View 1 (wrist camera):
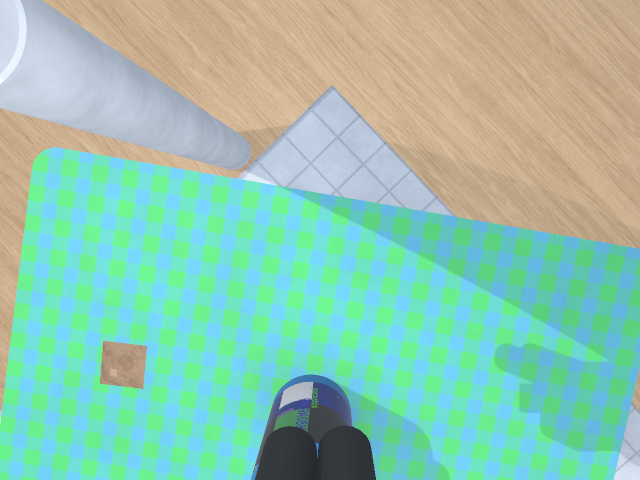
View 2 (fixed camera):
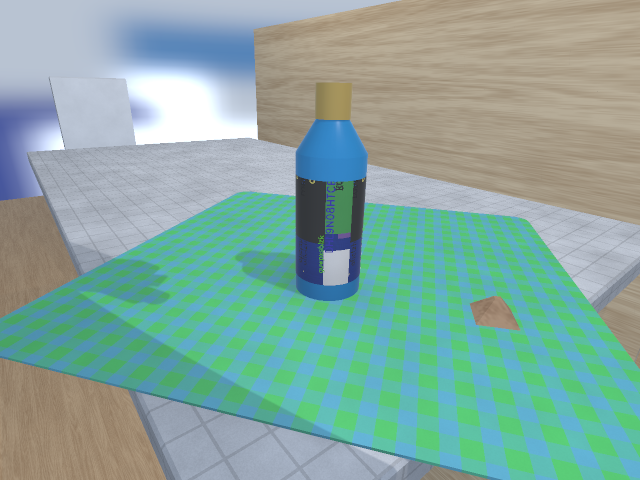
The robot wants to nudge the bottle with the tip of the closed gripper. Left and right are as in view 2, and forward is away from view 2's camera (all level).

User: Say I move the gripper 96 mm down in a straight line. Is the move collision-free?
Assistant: Yes
